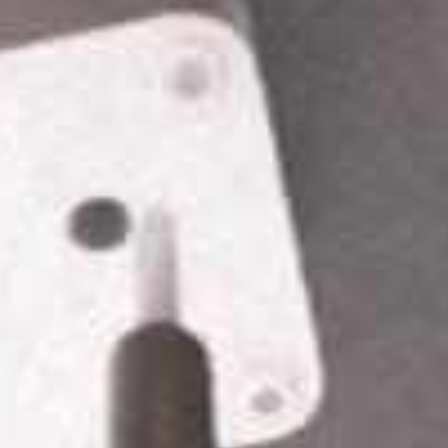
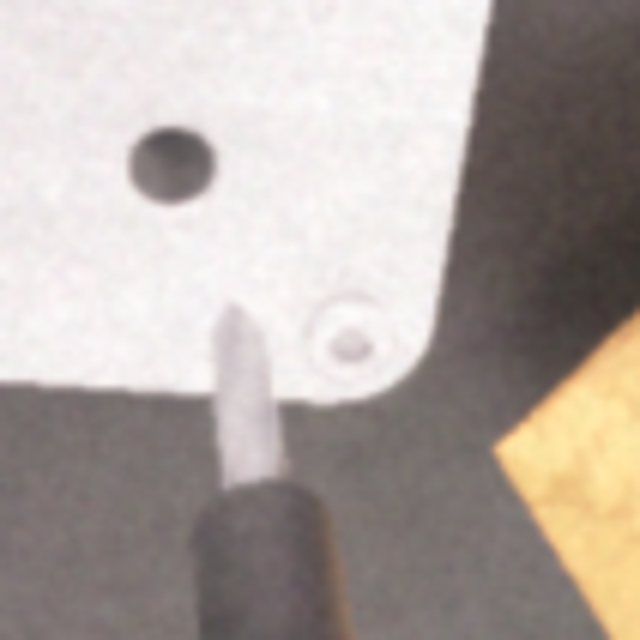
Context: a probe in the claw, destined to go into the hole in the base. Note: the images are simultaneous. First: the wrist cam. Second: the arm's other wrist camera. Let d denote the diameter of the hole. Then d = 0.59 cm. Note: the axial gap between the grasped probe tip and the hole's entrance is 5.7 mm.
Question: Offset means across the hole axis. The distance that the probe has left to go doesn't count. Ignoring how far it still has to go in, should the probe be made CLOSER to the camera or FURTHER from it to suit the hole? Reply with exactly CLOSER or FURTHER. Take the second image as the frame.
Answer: CLOSER

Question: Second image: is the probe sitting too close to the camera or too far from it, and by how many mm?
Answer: too far from the camera, 6.6 mm

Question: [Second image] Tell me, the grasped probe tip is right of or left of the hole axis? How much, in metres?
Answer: 0.0030 m right

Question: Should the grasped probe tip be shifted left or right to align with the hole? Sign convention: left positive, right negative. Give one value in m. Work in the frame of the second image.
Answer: 0.0030

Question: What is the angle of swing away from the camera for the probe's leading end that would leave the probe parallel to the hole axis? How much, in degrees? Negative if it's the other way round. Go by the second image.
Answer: -1

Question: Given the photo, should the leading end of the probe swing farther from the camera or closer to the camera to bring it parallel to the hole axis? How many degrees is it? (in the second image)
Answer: 1° closer
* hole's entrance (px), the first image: (101, 227)
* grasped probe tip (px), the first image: (156, 201)
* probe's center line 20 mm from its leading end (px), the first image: (158, 315)
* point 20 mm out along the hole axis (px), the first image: (102, 339)
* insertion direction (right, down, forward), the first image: [0.00, -0.48, 0.88]
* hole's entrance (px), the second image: (171, 170)
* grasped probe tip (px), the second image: (231, 297)
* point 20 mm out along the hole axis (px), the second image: (184, 326)
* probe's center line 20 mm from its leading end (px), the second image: (253, 464)
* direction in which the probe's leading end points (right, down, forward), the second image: [-0.06, -0.52, 0.85]
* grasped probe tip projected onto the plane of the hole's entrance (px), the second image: (226, 254)
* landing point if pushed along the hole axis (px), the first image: (154, 172)

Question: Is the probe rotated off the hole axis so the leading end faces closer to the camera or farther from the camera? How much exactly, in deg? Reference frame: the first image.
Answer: 0°
